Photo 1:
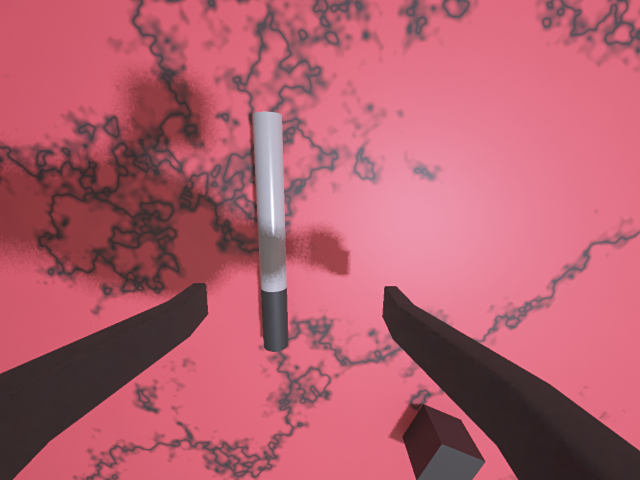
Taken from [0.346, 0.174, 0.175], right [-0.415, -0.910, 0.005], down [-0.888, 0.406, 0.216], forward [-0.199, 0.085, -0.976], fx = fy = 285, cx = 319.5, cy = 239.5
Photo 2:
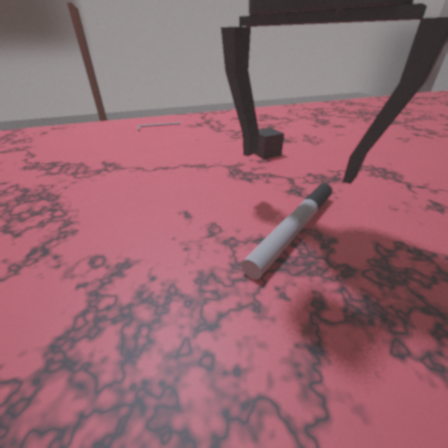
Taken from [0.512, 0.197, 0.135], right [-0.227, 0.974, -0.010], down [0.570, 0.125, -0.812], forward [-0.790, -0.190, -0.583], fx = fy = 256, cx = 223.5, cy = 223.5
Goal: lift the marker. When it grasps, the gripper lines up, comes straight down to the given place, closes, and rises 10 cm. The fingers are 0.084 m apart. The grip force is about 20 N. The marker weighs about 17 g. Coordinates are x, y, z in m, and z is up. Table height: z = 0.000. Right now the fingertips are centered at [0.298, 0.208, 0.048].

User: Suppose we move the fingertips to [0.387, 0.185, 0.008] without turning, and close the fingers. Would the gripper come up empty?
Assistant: No

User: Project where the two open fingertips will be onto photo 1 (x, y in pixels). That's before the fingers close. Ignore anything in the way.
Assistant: [192, 114] and [345, 117]

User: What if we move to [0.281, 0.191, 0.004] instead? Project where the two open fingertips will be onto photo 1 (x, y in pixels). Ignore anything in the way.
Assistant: [270, 282] and [402, 284]

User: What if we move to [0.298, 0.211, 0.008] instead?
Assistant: [228, 273] and [364, 275]

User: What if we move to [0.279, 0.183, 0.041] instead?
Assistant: [274, 306] and [438, 308]

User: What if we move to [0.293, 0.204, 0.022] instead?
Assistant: [235, 285] and [382, 287]

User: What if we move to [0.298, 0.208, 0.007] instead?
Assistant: [233, 271] and [368, 273]

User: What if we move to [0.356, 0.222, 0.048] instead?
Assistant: [114, 200] and [305, 203]

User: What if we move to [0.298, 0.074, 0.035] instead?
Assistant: [460, 180] and [632, 183]
